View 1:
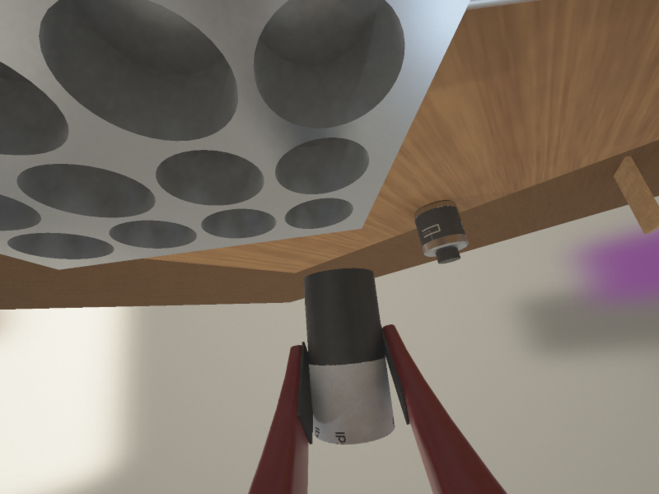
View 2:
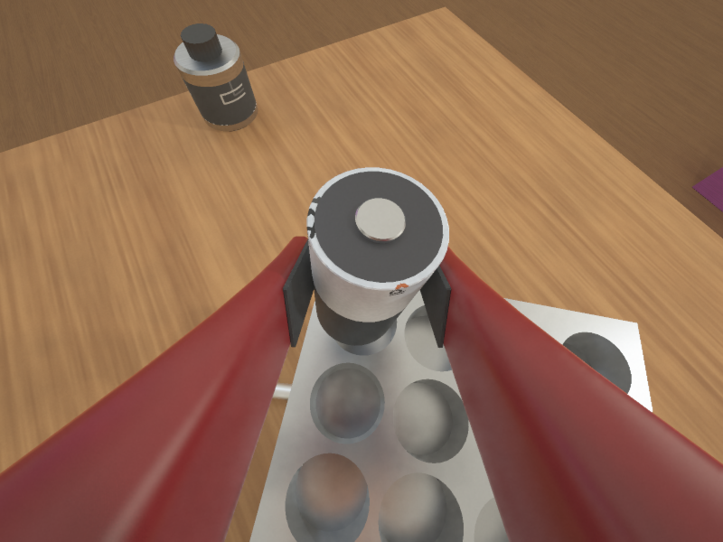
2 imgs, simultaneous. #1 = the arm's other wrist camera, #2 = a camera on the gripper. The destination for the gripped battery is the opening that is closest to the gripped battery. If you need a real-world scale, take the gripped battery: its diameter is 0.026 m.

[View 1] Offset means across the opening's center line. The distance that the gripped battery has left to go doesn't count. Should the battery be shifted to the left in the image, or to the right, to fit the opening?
It should be shifted to the left.
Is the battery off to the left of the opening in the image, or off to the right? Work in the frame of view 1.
It's off to the right.
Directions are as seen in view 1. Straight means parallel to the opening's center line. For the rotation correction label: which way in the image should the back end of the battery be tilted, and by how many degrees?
Right, 5°
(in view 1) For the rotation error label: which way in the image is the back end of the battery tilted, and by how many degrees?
Left, 5°
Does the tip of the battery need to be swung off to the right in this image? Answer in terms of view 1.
No.
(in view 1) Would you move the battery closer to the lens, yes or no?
No
